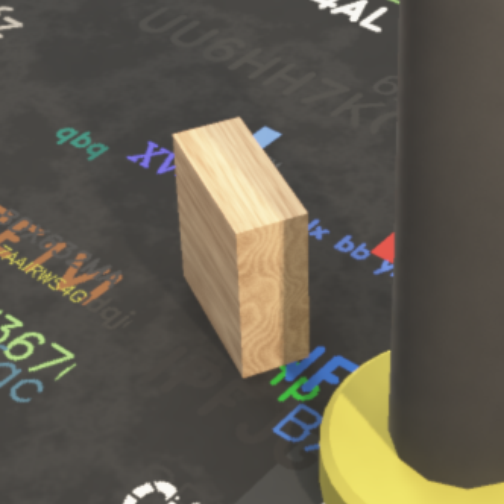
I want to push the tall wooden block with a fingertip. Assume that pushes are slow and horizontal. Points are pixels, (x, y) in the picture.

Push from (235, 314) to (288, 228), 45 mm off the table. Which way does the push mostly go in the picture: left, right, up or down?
up

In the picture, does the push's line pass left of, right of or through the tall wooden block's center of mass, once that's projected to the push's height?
Right of it

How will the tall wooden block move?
It slides, and turns counterclockwise by about 40° (seen from above).
